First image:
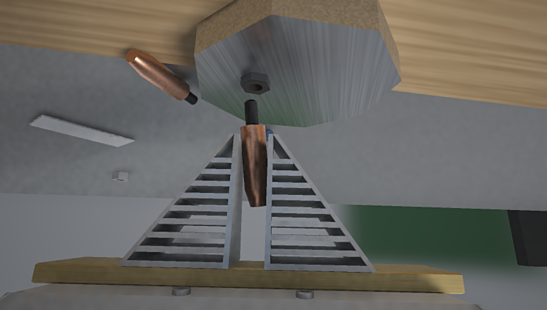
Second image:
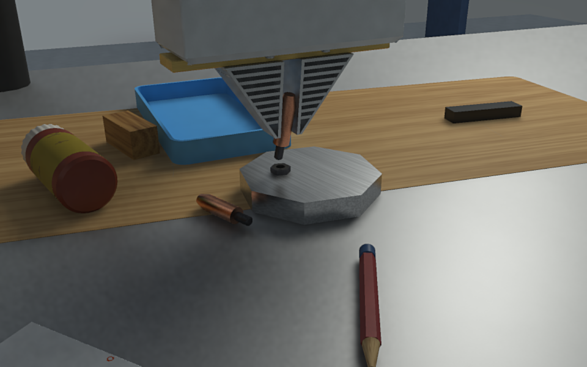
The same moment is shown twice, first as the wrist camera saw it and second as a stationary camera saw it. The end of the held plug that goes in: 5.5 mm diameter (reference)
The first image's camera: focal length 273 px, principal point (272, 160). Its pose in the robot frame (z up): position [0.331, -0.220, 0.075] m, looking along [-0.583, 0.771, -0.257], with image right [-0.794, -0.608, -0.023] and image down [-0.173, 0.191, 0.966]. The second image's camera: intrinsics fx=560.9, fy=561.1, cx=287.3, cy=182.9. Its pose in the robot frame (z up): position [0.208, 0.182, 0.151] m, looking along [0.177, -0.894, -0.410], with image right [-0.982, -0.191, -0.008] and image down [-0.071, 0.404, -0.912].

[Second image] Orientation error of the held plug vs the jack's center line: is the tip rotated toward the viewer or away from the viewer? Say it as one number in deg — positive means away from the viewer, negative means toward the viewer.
7

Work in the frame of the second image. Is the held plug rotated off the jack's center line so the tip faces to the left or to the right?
left

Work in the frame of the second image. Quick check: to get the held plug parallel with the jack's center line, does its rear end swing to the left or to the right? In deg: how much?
10 degrees left
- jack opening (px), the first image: (255, 87)
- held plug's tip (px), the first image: (250, 100)
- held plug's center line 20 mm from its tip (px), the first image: (254, 149)
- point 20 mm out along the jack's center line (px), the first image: (253, 132)
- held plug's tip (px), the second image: (278, 158)
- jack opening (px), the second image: (280, 166)
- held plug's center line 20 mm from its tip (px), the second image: (283, 129)
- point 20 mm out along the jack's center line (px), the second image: (280, 136)
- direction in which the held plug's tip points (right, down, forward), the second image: [-0.16, 0.84, 0.51]
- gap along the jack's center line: 5.9 mm
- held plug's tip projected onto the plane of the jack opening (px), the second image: (278, 167)
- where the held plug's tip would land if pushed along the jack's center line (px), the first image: (251, 87)
